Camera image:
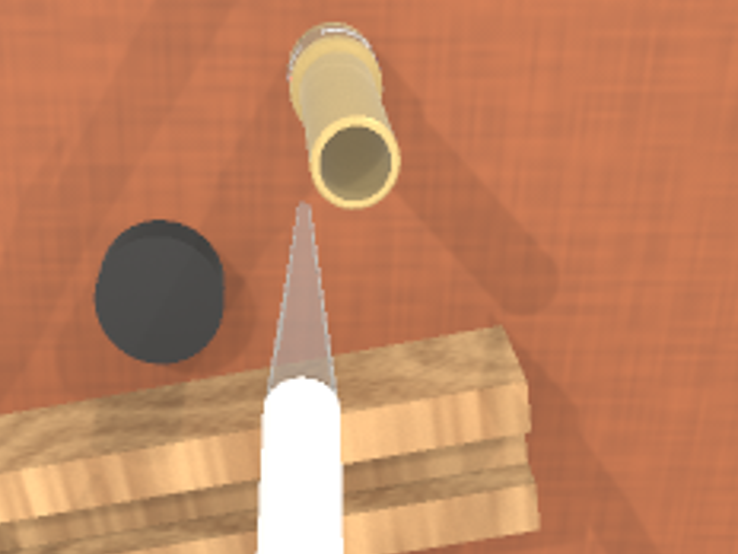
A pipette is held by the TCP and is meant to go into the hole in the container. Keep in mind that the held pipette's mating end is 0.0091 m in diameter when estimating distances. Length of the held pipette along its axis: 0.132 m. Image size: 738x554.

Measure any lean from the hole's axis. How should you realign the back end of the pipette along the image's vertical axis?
Tilt it up

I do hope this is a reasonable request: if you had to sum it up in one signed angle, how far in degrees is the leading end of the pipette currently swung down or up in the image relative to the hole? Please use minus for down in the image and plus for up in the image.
+12°

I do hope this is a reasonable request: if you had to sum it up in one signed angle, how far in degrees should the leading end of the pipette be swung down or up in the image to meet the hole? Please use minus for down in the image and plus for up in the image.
-12°

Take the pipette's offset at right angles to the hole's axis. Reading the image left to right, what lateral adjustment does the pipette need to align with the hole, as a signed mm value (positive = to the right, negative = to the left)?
+7.6 mm

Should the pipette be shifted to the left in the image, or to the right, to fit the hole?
It should be shifted to the right.

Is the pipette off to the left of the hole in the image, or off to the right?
It's off to the left.

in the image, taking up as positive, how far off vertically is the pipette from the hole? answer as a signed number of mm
-6.0 mm

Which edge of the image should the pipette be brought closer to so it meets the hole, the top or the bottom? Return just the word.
top

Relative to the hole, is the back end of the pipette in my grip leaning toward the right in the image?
No

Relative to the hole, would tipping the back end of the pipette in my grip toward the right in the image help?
Yes
